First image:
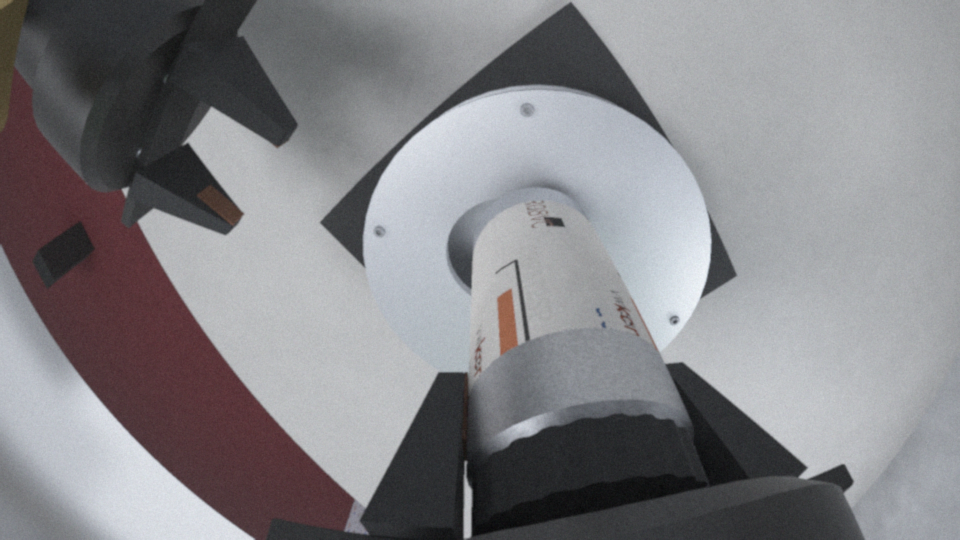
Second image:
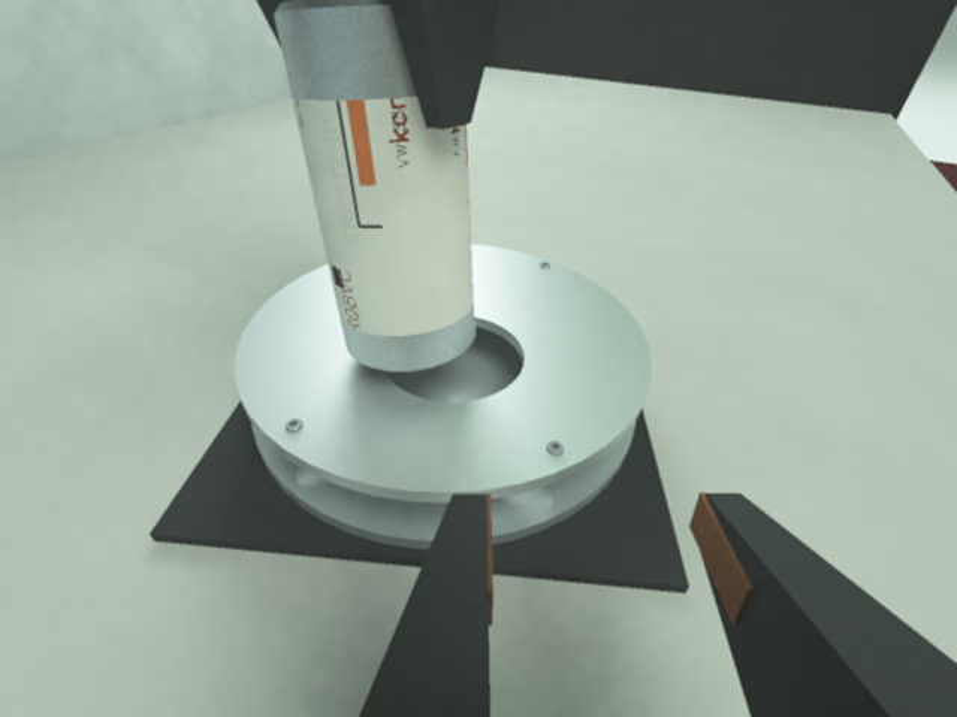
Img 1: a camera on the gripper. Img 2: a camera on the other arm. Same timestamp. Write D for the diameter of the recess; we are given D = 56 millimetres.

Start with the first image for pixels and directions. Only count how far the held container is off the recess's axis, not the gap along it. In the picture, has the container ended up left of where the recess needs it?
No
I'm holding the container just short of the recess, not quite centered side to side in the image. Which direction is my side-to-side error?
Rightward.
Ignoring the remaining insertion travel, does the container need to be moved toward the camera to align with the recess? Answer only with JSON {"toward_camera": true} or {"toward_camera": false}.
{"toward_camera": false}
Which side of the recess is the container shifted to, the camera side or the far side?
The camera side, 12 mm.
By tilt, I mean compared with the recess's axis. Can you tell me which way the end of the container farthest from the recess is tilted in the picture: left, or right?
Right
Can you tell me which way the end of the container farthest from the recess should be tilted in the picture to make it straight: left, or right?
Left
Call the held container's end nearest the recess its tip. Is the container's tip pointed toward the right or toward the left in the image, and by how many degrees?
Toward the left, 6°
